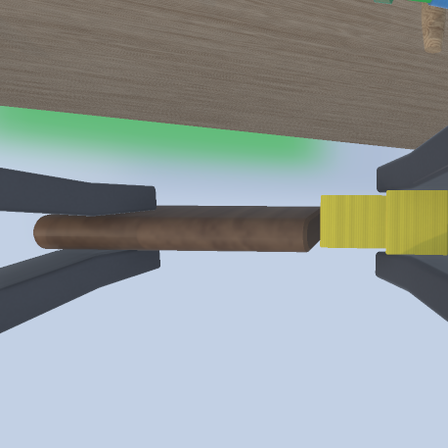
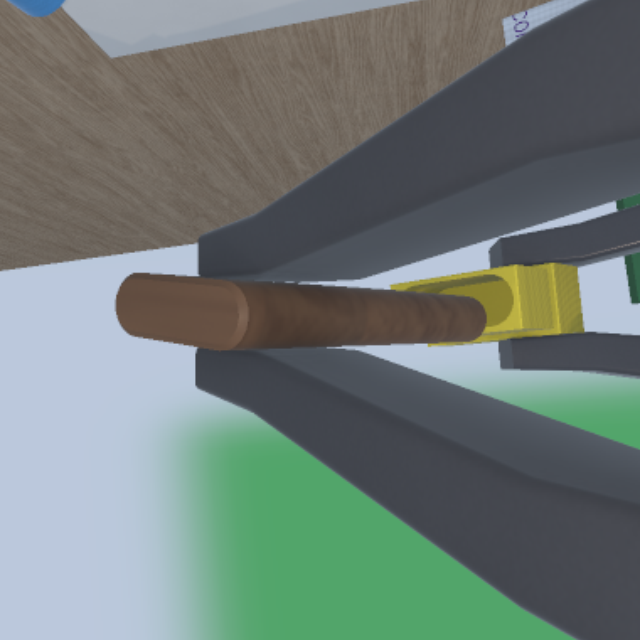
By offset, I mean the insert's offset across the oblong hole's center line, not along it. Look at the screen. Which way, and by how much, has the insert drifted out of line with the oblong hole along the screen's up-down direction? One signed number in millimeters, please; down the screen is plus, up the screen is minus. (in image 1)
+2.3 mm
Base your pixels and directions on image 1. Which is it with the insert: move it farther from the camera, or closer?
Move it closer to the camera, 3.2 mm.
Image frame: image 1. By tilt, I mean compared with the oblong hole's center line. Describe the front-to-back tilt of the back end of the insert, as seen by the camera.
Leaning toward the camera
